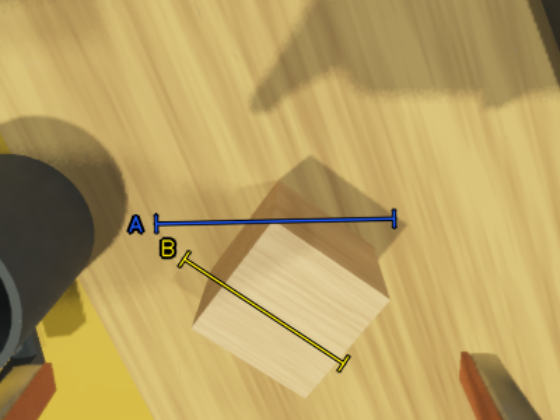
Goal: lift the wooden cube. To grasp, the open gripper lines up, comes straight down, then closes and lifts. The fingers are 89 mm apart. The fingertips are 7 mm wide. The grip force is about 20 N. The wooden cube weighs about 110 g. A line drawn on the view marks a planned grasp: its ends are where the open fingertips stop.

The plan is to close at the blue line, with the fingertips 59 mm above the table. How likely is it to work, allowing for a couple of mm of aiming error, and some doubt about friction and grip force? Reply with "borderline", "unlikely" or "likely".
unlikely
